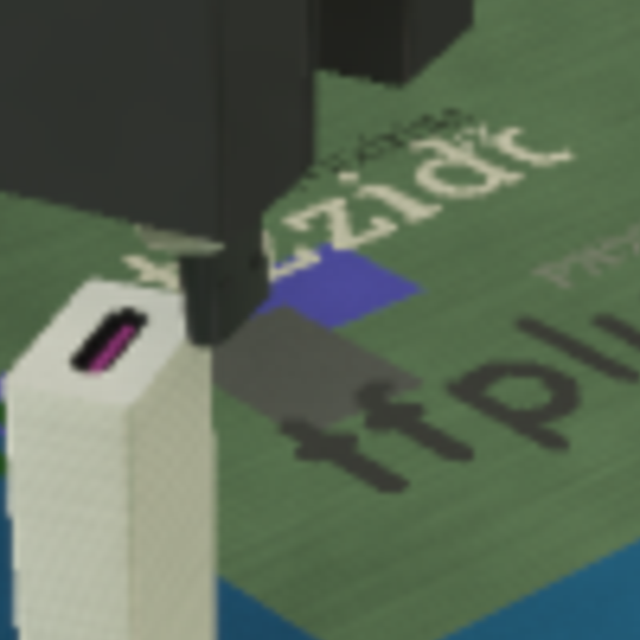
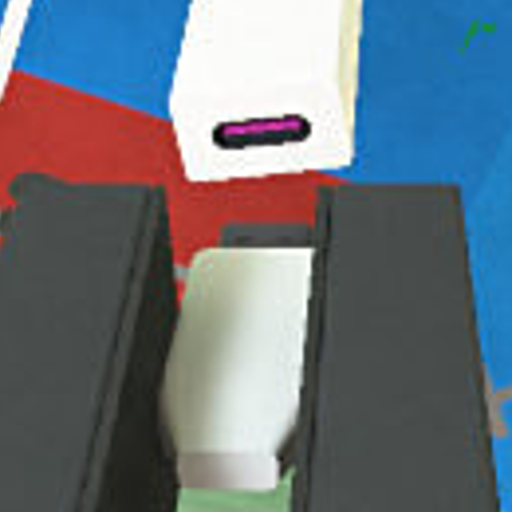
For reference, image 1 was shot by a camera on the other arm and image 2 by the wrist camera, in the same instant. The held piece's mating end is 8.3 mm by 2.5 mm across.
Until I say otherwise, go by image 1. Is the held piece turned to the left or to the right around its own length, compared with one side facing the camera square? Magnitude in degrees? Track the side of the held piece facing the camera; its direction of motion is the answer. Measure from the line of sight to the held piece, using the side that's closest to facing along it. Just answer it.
Left, 31 degrees
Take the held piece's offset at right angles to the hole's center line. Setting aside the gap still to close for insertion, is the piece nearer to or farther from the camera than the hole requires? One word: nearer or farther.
nearer
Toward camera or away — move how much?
3.7 mm away from the camera.
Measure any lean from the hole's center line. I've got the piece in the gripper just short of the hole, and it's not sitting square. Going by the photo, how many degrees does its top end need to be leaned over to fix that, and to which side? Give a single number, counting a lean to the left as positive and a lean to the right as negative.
-6°
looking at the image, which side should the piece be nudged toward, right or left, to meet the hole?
left
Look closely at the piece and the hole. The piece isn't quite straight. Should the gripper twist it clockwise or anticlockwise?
anticlockwise
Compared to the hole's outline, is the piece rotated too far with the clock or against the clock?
with
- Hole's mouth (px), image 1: x=109, y=340
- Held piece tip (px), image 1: x=230, y=320
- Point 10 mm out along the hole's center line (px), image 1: x=104, y=195
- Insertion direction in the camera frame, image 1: [0.01, 0.80, 0.60]
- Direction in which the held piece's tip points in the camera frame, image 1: [0.12, 0.83, 0.55]
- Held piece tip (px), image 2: x=268, y=233
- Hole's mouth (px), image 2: x=261, y=132
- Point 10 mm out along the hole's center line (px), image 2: x=251, y=199
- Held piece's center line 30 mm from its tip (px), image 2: x=233, y=437
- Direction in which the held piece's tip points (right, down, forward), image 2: [0.00, -0.48, 0.87]
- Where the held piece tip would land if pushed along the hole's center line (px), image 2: x=271, y=212
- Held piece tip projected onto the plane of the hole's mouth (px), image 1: x=230, y=367
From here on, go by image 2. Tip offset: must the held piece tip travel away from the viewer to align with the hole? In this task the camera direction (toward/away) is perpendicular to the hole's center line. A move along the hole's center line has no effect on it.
No
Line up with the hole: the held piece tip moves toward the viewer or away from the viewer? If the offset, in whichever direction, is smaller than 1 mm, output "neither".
Toward
